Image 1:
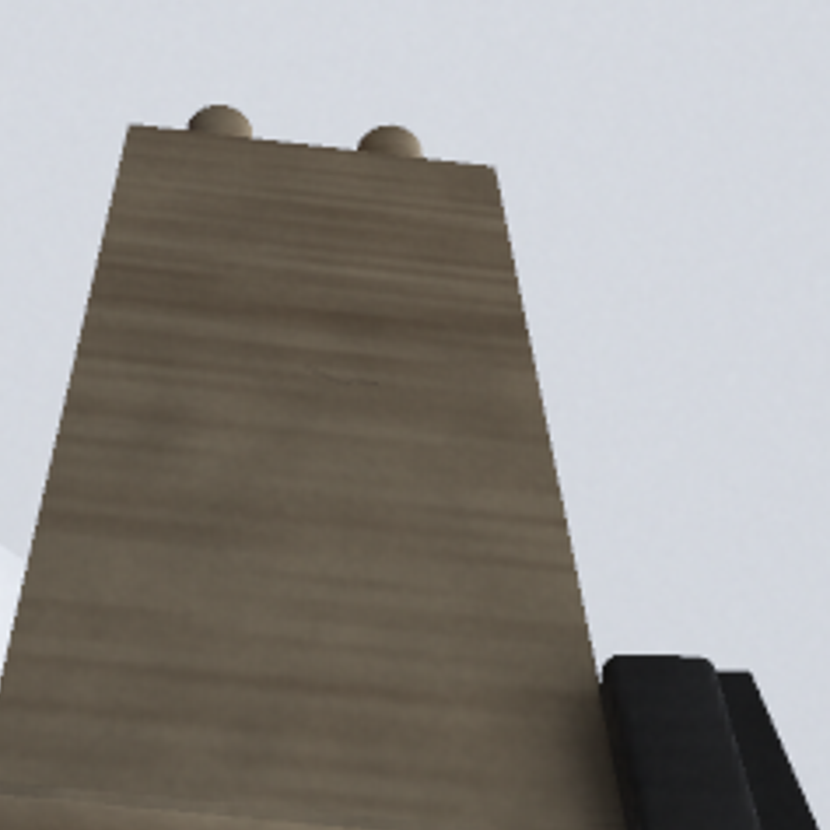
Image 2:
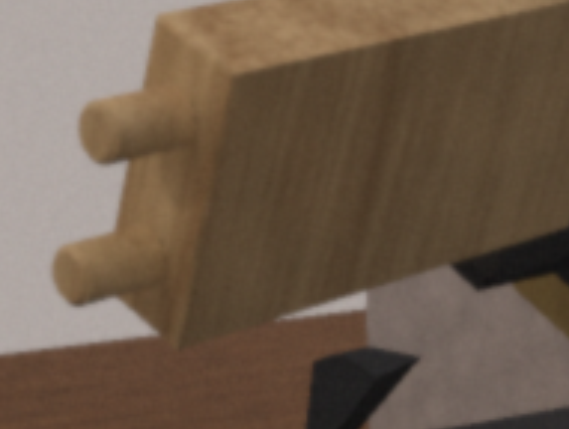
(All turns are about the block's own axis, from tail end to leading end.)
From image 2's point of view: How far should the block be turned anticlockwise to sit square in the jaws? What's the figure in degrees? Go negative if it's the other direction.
-7

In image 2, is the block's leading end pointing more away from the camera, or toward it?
toward

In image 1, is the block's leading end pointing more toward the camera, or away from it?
away
